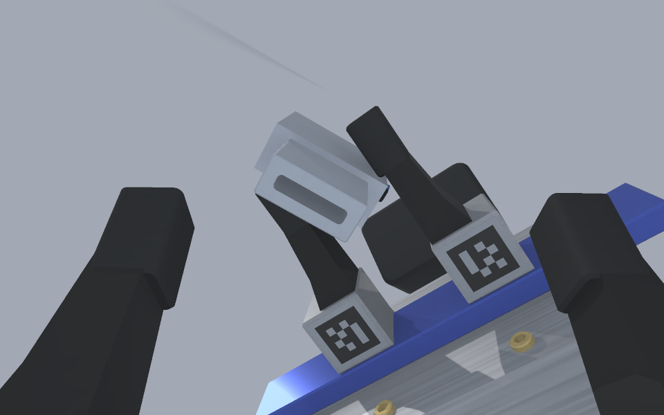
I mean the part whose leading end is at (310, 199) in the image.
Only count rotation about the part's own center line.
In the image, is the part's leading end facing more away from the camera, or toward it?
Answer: toward
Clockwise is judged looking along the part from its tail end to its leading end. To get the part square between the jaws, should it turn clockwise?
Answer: no
